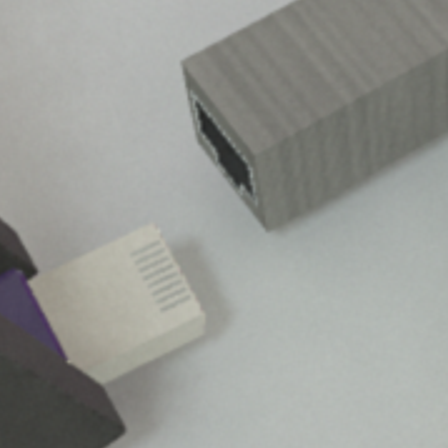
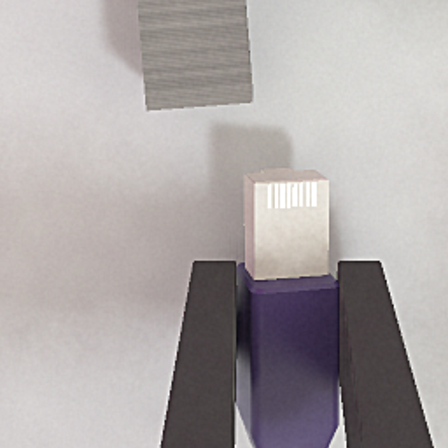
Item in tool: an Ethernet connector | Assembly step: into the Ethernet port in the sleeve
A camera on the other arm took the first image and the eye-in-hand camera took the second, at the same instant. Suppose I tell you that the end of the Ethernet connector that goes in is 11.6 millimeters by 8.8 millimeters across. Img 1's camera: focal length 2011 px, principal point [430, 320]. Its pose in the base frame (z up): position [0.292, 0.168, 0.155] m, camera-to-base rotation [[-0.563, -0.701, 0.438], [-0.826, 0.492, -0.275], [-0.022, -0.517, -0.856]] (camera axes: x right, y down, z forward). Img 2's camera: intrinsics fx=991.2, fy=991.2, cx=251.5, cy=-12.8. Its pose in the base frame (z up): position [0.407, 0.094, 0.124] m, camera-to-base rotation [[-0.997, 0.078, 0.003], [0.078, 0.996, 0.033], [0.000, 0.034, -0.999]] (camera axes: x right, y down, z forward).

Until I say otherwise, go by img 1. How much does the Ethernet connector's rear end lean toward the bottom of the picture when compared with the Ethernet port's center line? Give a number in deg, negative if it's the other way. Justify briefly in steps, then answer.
Tip at [180, 277]
10 mm back along its center line: [95, 318]
If it were straight, that would be at [99, 323]
The difference has a component of 6.1 px toward the top of the picture
At about 9.48 px/mm, that's 6.1 / 9.48 = 0.6 mm
Its rear end leans asin(0.6 / 10) = 3° that way, so its tip points toward the bottom of the picture
Answer: -3
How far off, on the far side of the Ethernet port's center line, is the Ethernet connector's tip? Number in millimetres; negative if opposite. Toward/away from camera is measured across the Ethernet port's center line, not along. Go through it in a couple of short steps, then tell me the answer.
Img 1: tip at [180, 277], Ethernet port at [224, 148]
Img 2: tip at [286, 175], Ethernet port at [202, 99]
Let g be the gap along the axis, d the offset away from img 1's camera, and s the offset downward in img 1
s ≈ 10.0 mm
In img 1 it looks 10.9 mm out along the axis: 0.97 g + 0.23 d - 0.01 s = 10.9
In img 2 it looks 11.9 mm across the axis (right is positive): -0.49 d + 0.87 s = 11.9
Solving: g = 12.9 mm, d = -6.5 mm
Answer: -6.5
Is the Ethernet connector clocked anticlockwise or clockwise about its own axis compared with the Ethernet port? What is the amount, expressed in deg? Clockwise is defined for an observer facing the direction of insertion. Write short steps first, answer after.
Across its tip, its midline runs from [155, 233] to [205, 323]
Matched to the Ethernet port, that would run from [156, 239] to [204, 317]
So it's rolled about 13° clockwise
Answer: 13° clockwise
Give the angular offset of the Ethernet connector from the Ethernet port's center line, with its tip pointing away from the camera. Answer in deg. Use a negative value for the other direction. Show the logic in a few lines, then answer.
Tip at [180, 277]
10 mm back along its center line: [95, 318]
If it were straight, that would be at [99, 323]
The difference has a component of 0.6 px further from the camera
At about 1.32 px/mm, that's 0.6 / 1.32 = 0.5 mm
Its rear end leans asin(0.5 / 10) = 3° that way, so its tip points nearer to the camera
Answer: -3
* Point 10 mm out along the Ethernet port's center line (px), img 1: [146, 190]
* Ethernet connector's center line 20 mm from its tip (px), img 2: [285, 304]
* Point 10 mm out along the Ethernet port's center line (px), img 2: [207, 163]
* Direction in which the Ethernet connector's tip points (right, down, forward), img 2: [0.00, -1.00, -0.04]
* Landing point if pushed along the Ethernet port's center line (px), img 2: [279, 93]
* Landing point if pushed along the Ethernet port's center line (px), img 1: [281, 221]
